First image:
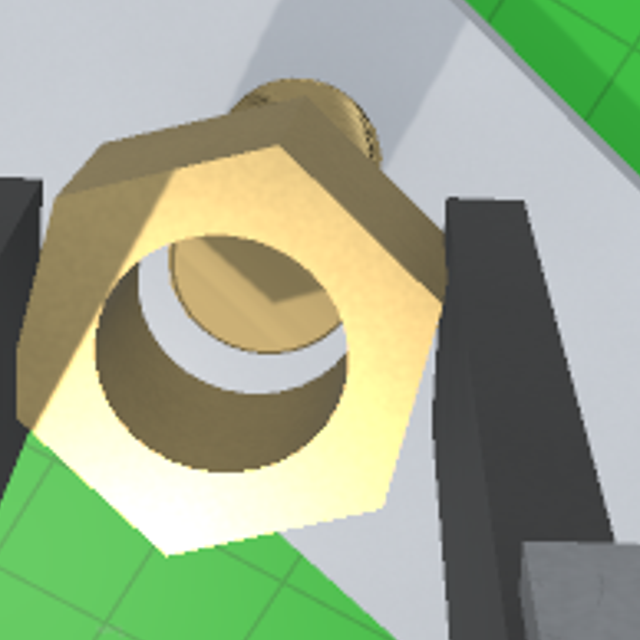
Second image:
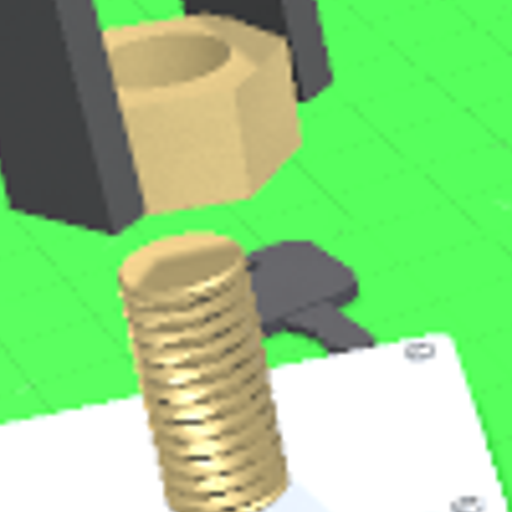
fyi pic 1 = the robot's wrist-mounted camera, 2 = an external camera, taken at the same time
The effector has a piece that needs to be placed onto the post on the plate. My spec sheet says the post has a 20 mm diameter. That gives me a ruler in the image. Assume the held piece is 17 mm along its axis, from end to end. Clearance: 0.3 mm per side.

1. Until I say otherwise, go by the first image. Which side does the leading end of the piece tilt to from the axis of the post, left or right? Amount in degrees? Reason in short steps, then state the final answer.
Leading end at (253, 286)
10 mm back along its center line: (235, 325)
If it were straight, that would be at (241, 326)
The difference has a component of 6.3 px left
At about 11.91 px/mm, that's 6.3 / 11.91 = 0.5 mm
Its tail end leans asin(0.5 / 10) = 3° that way, so its leading end points right
Final answer: 3 degrees right
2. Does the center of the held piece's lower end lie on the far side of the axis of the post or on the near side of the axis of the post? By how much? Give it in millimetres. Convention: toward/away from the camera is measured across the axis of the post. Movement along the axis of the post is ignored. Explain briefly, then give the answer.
The first image: leading end at (253, 286), post at (267, 265)
The second image: leading end at (177, 167), post at (180, 261)
Let g be the gap along the axis, d the offset away from the first image's camera, and s the offset to the right in the first image
s ≈ -0.8 mm
In the first image it looks 2.1 mm out along the axis: 0.34 g + 0.94 d + 0.01 s = 2.1
In the second image it looks 13.5 mm out along the axis: 0.9 g + 0.38 d - 0.22 s = 13.5
Solving: g = 16.4 mm, d = -3.7 mm
Final answer: 3.7 mm to the near side
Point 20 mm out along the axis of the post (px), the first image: (247, 339)
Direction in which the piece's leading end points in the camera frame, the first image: [0.01, -0.23, 0.97]
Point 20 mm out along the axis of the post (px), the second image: (155, 141)
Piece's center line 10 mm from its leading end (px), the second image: (167, 105)
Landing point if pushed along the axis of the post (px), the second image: (198, 266)
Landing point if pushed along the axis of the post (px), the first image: (269, 230)
